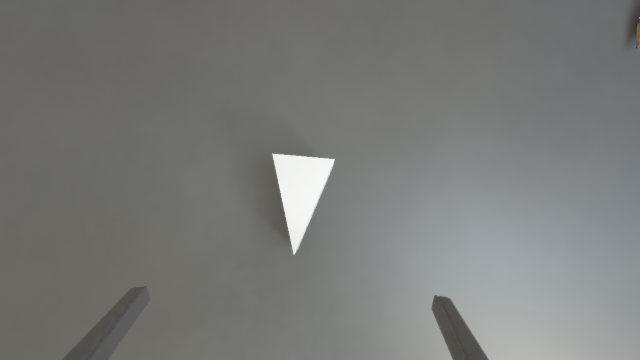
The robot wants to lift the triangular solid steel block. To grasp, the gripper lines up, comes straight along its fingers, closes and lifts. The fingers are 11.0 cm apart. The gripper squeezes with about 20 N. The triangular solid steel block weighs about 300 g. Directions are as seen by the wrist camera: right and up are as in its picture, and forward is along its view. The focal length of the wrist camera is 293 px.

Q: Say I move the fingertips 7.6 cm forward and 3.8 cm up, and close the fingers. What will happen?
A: It's held firmly, and lifts cleanly.

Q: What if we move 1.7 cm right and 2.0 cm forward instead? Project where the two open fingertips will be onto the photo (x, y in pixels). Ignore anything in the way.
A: (211, 276) and (451, 284)

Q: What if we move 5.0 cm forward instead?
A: (201, 258) and (399, 264)
